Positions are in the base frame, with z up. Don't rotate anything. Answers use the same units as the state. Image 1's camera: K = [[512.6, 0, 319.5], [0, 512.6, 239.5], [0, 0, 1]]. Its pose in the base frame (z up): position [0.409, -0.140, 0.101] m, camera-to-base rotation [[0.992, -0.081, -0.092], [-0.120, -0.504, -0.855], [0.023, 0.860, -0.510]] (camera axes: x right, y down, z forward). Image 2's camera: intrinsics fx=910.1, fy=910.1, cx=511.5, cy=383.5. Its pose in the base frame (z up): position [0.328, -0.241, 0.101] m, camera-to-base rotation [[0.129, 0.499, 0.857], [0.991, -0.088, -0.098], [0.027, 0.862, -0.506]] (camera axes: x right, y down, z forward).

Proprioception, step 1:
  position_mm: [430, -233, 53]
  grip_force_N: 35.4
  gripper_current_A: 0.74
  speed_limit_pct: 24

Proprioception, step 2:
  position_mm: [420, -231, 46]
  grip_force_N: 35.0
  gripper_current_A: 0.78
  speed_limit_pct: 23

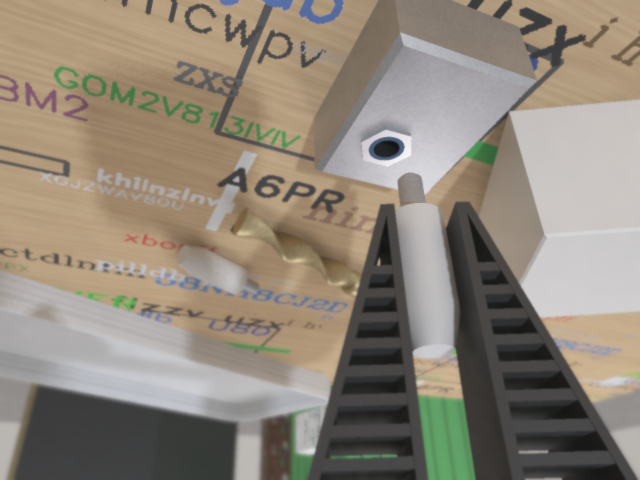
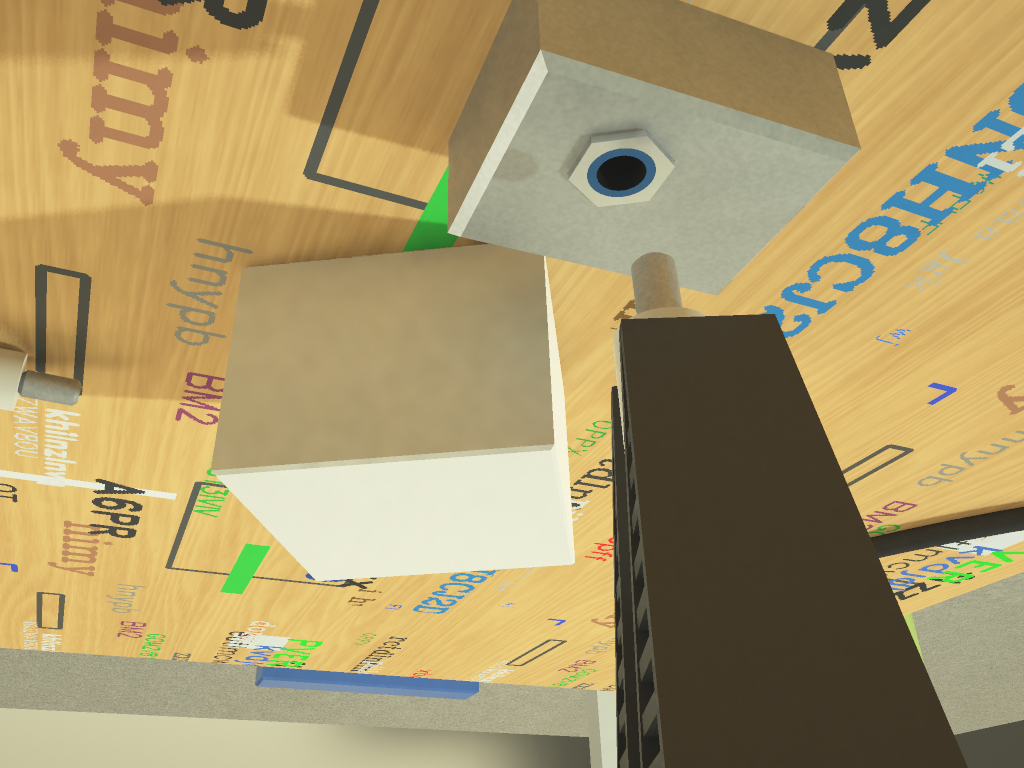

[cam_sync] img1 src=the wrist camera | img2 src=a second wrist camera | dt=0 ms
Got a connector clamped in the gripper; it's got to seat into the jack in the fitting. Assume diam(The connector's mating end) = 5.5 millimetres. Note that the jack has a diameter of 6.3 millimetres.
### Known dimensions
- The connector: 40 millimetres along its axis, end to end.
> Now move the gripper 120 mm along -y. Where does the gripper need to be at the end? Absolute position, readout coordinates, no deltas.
[420, -351, 46]
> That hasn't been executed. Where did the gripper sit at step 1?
[430, -233, 53]
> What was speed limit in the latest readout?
23%
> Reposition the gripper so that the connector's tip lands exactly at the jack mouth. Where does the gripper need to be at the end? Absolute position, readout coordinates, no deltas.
[416, -234, 35]
